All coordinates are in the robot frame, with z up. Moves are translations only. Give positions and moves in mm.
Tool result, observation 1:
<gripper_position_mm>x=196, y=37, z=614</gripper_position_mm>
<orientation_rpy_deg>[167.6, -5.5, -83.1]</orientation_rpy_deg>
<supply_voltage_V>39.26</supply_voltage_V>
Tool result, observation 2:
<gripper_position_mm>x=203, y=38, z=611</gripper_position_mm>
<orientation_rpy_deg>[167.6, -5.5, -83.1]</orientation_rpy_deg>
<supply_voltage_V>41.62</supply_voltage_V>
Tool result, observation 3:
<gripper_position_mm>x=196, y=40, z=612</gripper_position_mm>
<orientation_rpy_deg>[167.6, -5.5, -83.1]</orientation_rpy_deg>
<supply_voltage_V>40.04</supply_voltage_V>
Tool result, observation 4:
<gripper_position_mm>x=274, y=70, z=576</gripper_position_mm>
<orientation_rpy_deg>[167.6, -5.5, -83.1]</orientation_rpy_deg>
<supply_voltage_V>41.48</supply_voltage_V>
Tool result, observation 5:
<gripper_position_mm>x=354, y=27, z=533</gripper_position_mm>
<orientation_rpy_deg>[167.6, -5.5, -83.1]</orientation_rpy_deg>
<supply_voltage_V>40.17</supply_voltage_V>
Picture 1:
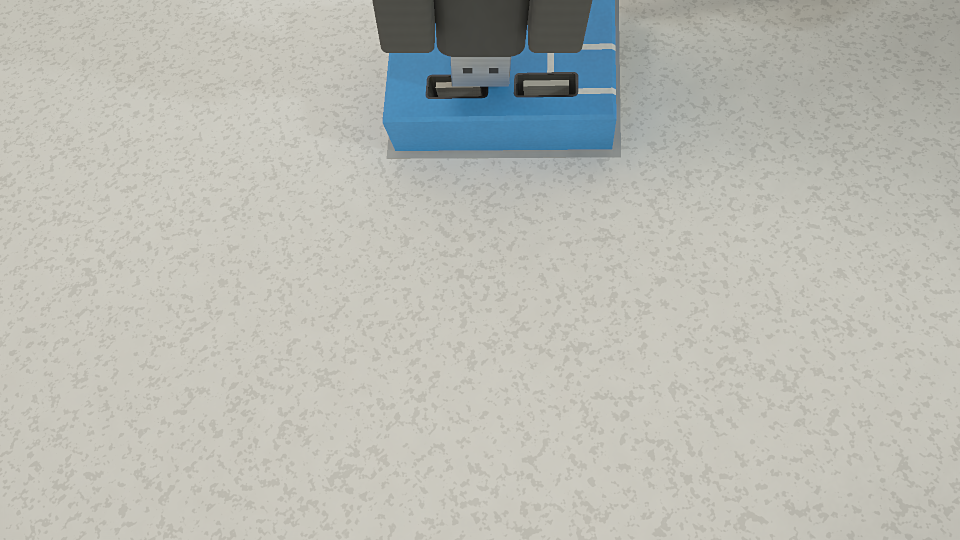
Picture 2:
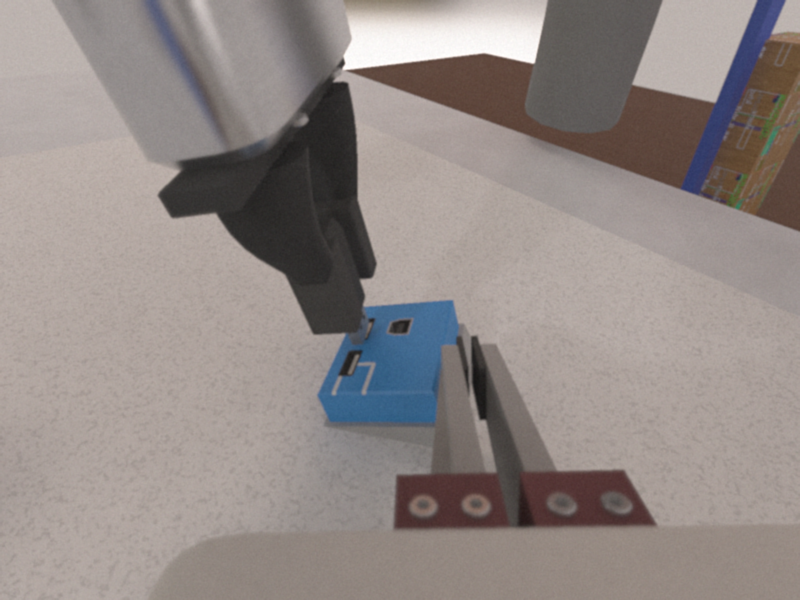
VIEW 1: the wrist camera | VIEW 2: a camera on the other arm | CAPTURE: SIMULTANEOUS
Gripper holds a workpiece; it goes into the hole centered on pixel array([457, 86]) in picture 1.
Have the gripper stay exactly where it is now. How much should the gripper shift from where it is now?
x=0, y=0, z=0
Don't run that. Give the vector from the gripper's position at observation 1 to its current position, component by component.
x=158, y=-10, z=-81
